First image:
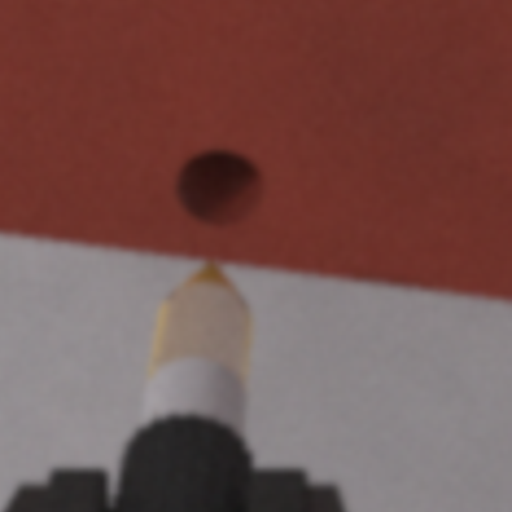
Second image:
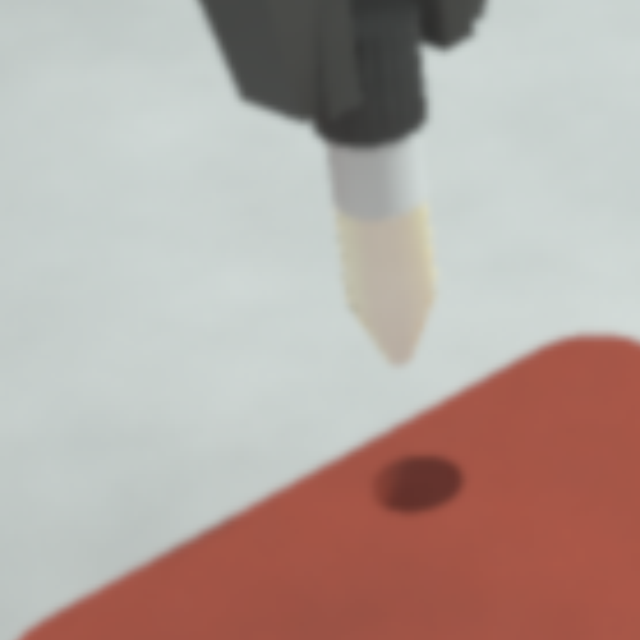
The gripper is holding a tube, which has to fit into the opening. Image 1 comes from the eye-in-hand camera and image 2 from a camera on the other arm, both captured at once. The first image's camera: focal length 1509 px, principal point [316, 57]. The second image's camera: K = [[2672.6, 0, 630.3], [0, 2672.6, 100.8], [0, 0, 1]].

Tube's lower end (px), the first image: [211, 272]
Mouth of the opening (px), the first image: [220, 188]
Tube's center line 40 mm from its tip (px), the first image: [183, 501]
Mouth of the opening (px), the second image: [416, 483]
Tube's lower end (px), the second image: [399, 360]
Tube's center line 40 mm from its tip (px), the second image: [365, 80]
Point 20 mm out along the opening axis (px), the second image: [400, 355]
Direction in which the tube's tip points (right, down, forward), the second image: [0.06, 0.87, 0.48]
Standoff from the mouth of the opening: 19.1 mm
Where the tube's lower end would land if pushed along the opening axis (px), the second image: [414, 482]
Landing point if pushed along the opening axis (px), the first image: [220, 191]
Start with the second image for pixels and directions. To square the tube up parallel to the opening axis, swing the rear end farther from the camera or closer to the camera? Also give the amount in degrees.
0°
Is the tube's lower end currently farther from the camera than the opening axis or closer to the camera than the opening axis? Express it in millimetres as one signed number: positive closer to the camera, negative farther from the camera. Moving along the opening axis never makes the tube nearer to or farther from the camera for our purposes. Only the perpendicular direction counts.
-0.3
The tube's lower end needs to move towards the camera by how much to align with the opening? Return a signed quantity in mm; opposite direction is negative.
0.3
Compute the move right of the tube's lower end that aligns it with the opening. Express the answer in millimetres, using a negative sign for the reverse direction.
0.3
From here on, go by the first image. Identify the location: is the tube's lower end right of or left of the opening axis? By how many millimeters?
Right, 0.1 mm
